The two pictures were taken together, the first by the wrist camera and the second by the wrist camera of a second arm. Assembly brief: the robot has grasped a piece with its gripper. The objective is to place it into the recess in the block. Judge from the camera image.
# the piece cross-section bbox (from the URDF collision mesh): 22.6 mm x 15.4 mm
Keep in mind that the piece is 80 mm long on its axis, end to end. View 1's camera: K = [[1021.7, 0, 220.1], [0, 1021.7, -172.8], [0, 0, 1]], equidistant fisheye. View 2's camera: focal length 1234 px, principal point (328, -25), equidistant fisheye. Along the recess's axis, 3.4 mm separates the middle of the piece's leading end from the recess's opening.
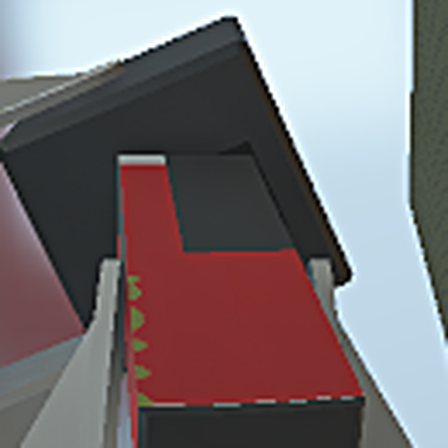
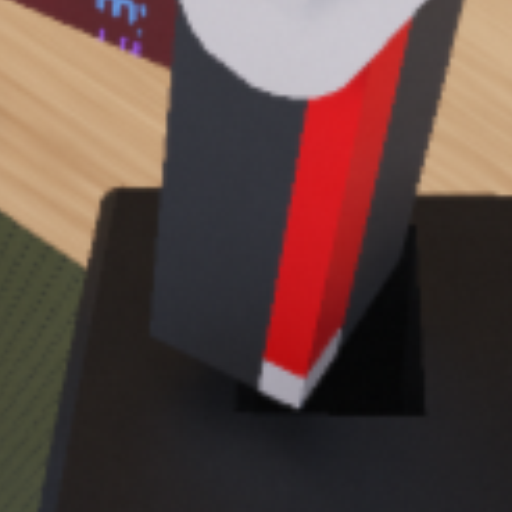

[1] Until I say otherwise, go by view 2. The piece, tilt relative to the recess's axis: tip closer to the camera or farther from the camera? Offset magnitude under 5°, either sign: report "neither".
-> neither
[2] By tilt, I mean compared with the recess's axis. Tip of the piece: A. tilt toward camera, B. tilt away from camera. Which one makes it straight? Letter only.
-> B
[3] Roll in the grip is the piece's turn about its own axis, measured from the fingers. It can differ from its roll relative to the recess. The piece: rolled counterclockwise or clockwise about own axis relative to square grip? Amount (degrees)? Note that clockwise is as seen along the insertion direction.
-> Clockwise, 2°
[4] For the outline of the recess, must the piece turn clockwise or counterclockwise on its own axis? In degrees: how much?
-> Counterclockwise, 25°
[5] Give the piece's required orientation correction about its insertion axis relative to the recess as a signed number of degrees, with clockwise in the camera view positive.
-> -25°
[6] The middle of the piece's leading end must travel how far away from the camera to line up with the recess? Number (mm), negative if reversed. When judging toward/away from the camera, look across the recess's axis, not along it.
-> +1
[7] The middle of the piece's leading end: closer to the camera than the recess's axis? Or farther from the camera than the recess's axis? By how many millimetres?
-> Closer, 1 mm
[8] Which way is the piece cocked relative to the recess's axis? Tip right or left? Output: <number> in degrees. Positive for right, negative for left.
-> -7
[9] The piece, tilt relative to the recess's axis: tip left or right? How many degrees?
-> Left, 7°
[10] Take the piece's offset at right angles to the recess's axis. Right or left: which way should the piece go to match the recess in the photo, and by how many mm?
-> Right, 5 mm
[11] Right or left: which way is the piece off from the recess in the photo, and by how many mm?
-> Left, 5 mm
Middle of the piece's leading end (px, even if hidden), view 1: (184, 195)
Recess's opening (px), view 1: (204, 212)
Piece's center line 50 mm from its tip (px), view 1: (217, 332)
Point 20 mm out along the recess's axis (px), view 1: (205, 246)
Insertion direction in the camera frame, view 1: [-0.02, 0.09, 1.00]
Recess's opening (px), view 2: (331, 313)
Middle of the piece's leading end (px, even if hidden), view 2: (279, 301)
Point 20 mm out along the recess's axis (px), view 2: (335, 167)
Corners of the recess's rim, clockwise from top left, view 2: (249, 222), (416, 225), (425, 416), (233, 412)
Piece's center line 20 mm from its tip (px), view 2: (307, 144)
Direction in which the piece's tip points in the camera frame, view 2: [-0.14, 0.84, 0.52]
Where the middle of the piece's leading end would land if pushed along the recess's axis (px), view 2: (280, 324)
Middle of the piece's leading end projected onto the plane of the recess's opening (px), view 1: (184, 190)
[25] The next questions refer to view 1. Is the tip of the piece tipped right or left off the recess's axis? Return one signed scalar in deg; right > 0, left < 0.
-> -5
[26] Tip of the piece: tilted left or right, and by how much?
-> Left by 5°
